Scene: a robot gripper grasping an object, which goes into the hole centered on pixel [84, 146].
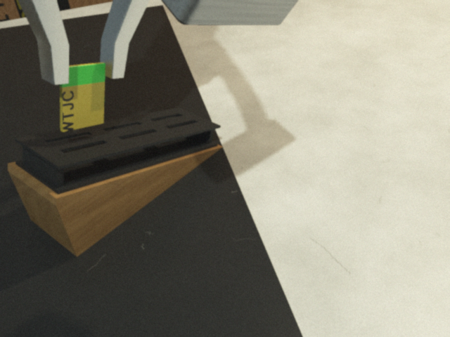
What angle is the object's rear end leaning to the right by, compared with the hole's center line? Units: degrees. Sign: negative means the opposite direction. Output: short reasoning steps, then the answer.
Leading end at (82, 127)
30 mm back along its center line: (83, 68)
If it were straight, that would be at (84, 68)
The difference has a component of 1.3 px to the left
At about 2.2 px/mm, that's 1.3 / 2.2 = 0.6 mm
Its rear end leans asin(0.6 / 30) = 1° that way, so its leading end points to the right
=> -1
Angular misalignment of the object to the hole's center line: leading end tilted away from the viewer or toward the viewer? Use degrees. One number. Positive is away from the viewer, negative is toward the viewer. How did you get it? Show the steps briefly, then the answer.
Leading end at (82, 127)
30 mm back along its center line: (83, 68)
If it were straight, that would be at (84, 68)
The difference has a component of 0.2 px toward the viewer
At about 0.53 px/mm, that's 0.2 / 0.53 = 0.4 mm
Its rear end leans asin(0.4 / 30) = 1° that way, so its leading end points away from the viewer
=> 1
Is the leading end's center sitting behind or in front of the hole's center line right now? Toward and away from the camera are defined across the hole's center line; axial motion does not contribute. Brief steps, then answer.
Leading end at (82, 127), hole at (84, 146)
Gap along the axis ≈ 8.3 mm
Pushed straight in, it lands at (82, 142)
Its miss has a component of 3.9 px away from the viewer
Scale that way ≈ 0.77 px/mm
Offset = 3.9 / 0.77 = 5.1 mm
=> Behind
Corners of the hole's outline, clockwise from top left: (59, 150), (103, 140), (108, 142), (64, 153)
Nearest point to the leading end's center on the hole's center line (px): (85, 131)
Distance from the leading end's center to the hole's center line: 5.3 mm
